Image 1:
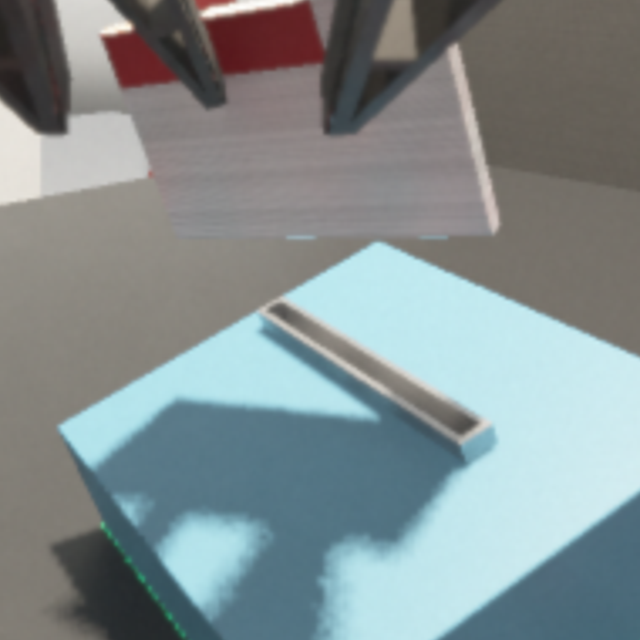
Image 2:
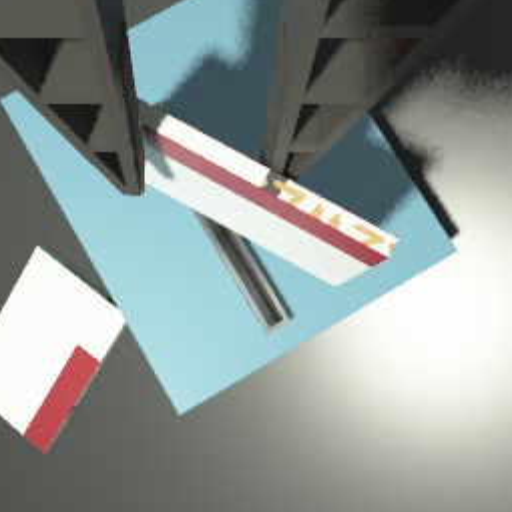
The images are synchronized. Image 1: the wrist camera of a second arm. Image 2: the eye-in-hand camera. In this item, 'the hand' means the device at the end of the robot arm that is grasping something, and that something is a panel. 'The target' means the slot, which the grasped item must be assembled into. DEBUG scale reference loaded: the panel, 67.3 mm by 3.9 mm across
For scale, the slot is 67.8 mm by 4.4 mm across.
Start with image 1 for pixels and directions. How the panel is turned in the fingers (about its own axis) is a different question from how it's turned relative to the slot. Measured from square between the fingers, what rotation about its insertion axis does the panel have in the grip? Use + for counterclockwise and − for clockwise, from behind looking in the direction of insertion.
-29°
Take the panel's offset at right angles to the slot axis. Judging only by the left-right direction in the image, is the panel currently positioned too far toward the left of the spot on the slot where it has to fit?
No
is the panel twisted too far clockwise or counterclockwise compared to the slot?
counterclockwise
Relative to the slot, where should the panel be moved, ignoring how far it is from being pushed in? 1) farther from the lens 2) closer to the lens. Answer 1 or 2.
2
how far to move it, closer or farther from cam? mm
closer, 3.9 mm
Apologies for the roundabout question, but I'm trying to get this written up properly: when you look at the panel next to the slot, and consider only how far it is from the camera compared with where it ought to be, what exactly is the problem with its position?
It's too far from the camera
